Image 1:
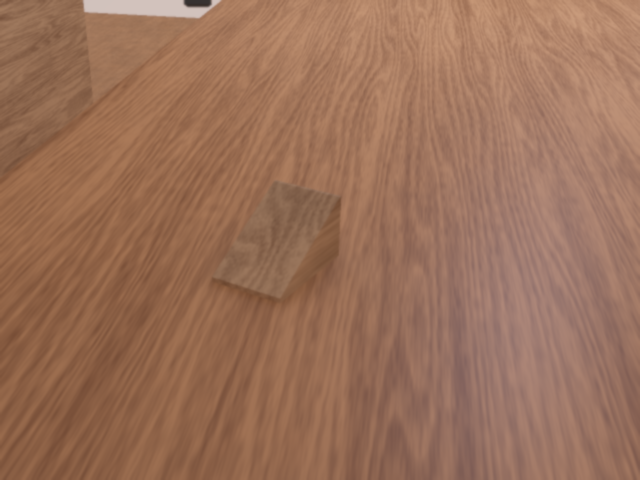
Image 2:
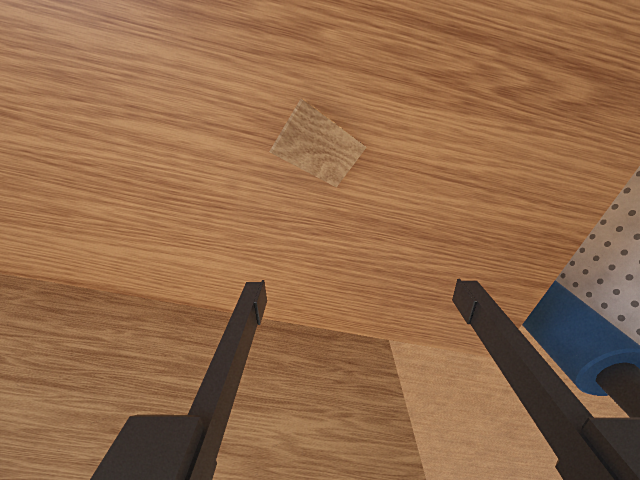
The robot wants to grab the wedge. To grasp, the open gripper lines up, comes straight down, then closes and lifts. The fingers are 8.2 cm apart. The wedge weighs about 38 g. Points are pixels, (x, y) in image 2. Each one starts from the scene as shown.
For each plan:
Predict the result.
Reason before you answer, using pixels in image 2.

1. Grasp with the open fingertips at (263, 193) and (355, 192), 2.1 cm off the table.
Way in: clear.
Between the pads: nothing. They close 1.2 cm short of it.
Answer: The fingers miss it, and close on air.

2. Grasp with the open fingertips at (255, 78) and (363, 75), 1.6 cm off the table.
Way in: clear.
Between the pads: nothing. They close 0.9 cm to the side of it.
Answer: The fingers miss it, and close on air.
